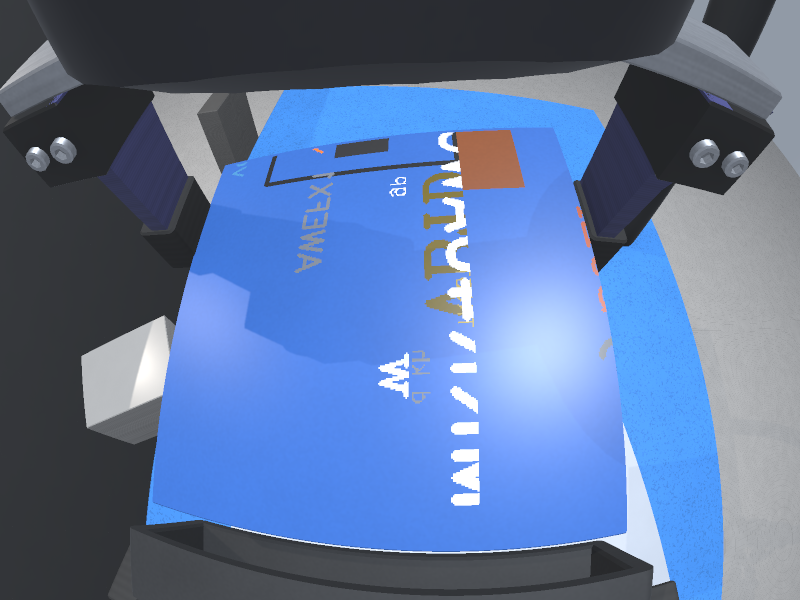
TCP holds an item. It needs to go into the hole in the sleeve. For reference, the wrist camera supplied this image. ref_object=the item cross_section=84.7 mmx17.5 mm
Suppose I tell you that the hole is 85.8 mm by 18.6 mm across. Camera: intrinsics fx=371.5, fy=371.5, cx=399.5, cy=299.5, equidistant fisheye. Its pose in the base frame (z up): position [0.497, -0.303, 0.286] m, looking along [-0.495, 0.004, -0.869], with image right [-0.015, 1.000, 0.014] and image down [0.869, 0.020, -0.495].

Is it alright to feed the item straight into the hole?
Yes. It's lined up and straight, so push it straight in.

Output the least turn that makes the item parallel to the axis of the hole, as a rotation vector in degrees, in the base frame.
[0, 0, 0]

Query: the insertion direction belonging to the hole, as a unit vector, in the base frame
[1.00, 0.00, -0.09]

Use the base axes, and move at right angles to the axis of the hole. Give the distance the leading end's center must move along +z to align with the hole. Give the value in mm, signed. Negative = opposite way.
-0.5

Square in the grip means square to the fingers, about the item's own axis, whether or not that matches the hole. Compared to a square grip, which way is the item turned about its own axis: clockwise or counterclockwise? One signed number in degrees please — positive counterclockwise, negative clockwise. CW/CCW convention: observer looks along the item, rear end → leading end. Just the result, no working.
-9.8
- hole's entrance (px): [367, 567]
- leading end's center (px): [367, 536]
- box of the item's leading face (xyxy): [152, 500, 626, 533]
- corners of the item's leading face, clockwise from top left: [152, 502], [203, 500], [591, 518], [626, 533]
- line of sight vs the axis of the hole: 73.0°
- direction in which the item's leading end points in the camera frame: [-0.02, 0.91, -0.41]
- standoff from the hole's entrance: 6.1 mm
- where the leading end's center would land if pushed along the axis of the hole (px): [367, 567]
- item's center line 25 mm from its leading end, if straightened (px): [371, 402]
